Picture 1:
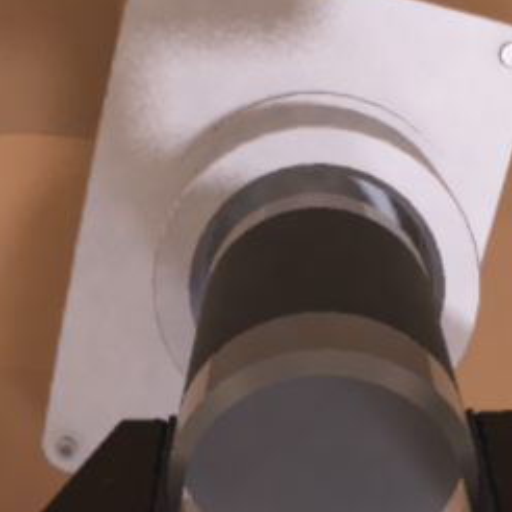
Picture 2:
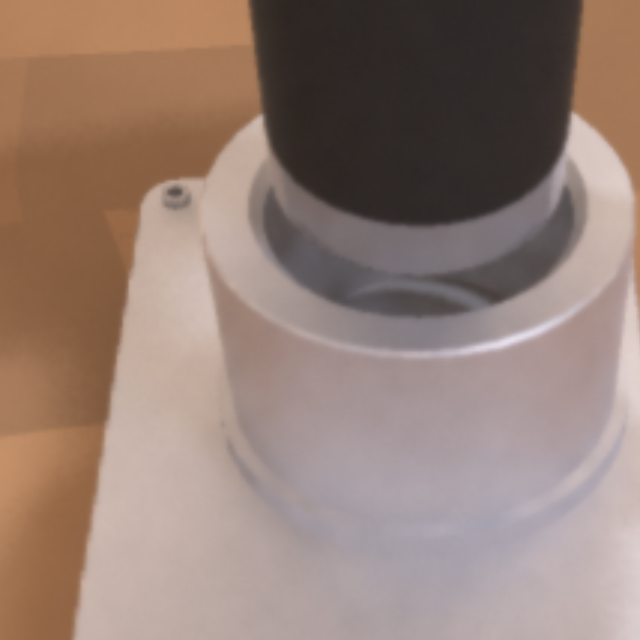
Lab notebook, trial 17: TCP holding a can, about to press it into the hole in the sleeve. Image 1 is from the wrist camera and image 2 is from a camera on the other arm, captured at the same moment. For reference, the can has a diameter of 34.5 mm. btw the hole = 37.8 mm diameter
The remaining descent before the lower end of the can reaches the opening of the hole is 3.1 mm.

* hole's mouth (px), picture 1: x=317, y=291
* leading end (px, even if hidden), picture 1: x=317, y=296
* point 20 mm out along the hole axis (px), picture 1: x=318, y=329
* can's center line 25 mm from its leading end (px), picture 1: x=319, y=363
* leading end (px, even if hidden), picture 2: x=418, y=177
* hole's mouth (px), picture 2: x=418, y=199
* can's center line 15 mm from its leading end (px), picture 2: x=417, y=68
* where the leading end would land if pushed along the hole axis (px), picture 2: x=418, y=199
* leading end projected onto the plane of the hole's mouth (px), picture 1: x=317, y=290

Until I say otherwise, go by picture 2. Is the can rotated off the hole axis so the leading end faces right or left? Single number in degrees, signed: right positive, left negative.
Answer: -1

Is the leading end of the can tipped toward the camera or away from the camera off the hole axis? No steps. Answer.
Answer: away
